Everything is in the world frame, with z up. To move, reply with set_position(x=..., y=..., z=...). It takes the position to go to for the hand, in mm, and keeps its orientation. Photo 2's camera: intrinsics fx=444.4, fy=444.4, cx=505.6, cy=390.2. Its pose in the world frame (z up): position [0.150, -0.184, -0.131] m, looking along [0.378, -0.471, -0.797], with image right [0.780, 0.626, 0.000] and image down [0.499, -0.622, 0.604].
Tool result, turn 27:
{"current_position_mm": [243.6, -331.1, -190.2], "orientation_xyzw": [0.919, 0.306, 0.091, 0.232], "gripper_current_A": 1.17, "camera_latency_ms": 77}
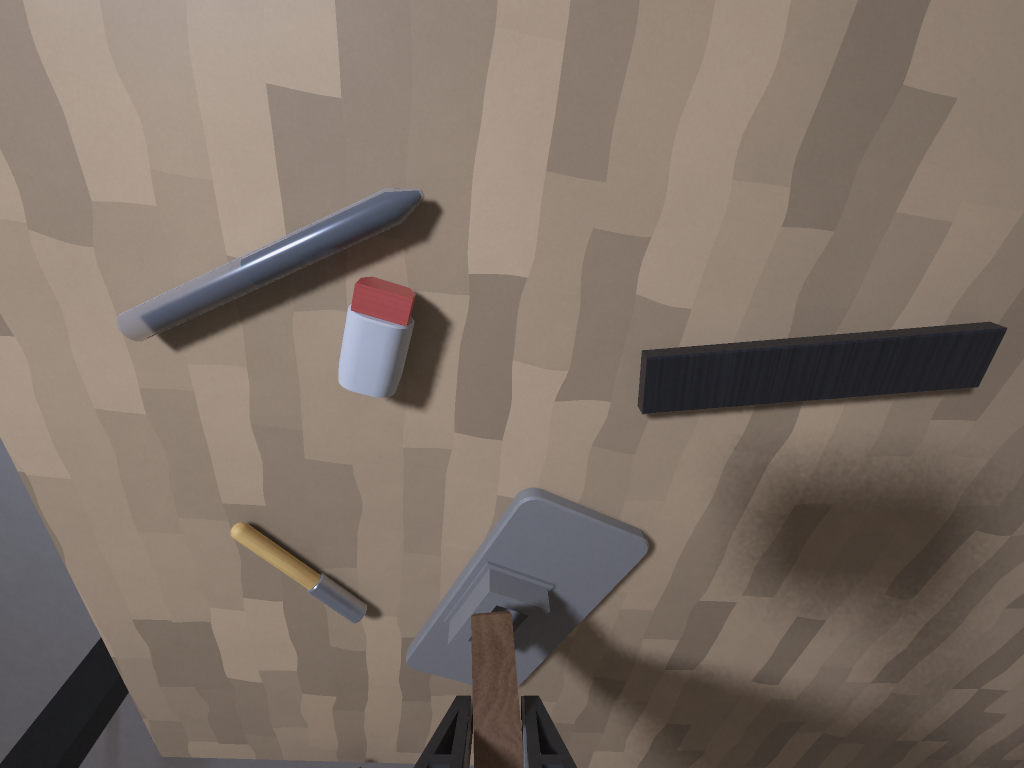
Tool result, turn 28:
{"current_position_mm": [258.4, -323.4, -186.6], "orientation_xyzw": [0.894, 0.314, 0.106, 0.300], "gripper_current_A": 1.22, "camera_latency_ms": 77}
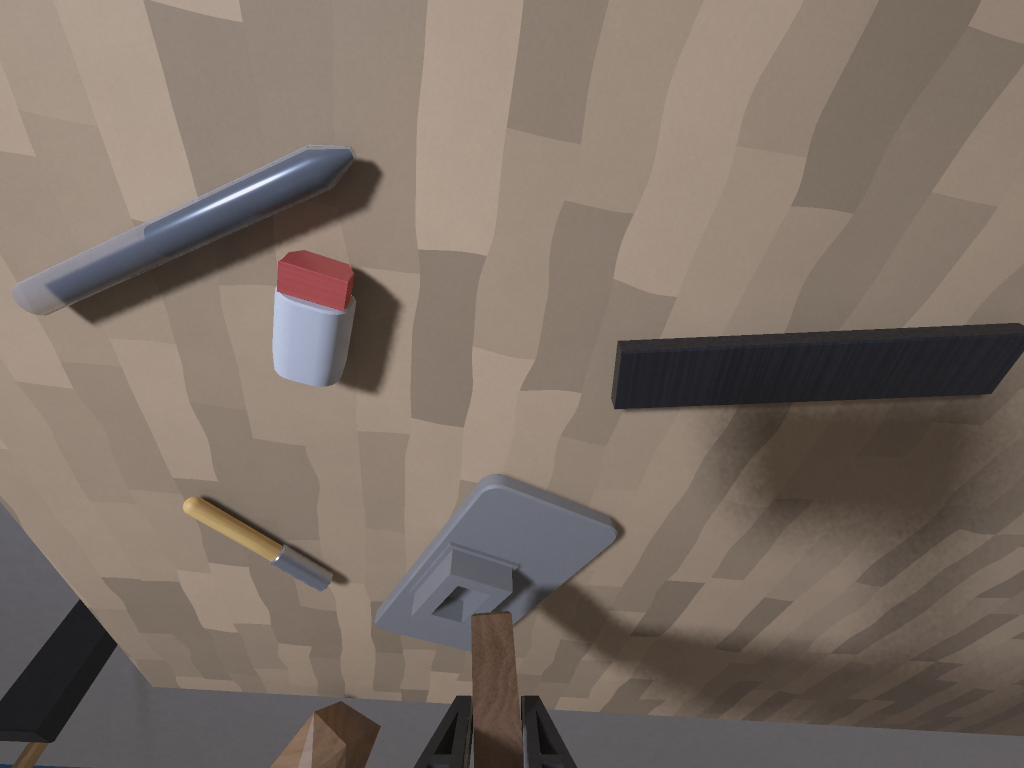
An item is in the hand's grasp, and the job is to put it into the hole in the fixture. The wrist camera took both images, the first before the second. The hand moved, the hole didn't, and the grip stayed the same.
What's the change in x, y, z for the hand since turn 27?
[14.8, 7.7, 3.6]
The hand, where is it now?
[258.4, -323.4, -186.6]
